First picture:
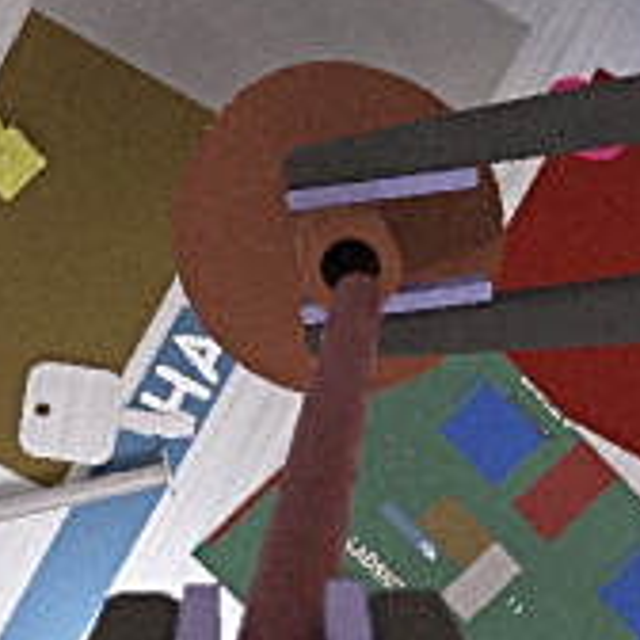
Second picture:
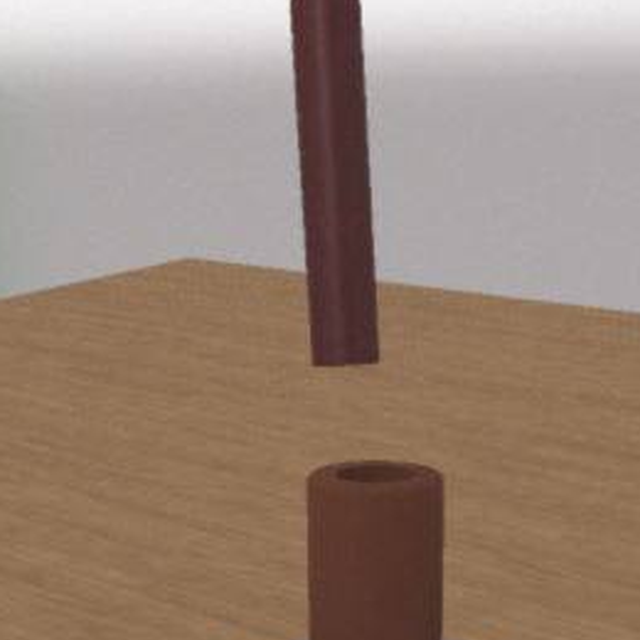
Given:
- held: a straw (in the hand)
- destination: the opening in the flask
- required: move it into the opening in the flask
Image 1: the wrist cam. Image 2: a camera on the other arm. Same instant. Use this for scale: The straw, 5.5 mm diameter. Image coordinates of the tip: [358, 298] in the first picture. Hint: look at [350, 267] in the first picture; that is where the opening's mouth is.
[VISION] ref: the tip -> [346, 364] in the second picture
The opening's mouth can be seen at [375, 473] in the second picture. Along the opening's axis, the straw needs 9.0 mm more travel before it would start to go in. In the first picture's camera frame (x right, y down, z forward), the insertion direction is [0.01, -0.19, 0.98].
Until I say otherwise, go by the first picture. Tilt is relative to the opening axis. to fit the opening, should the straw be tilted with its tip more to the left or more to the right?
left
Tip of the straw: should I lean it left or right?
Left.
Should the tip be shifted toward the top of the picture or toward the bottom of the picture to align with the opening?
up
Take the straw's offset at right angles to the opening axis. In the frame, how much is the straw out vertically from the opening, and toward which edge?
2.3 mm, toward the bottom edge
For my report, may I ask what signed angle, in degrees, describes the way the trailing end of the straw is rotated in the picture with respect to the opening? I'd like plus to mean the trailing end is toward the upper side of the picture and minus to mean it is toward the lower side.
-3.8°
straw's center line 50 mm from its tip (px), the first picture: [333, 410]
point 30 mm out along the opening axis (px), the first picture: [362, 301]
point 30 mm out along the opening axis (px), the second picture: [375, 87]
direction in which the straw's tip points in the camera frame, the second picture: [0.05, 0.98, 0.19]
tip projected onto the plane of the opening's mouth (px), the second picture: [346, 474]
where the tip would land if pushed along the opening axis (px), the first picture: [355, 288]
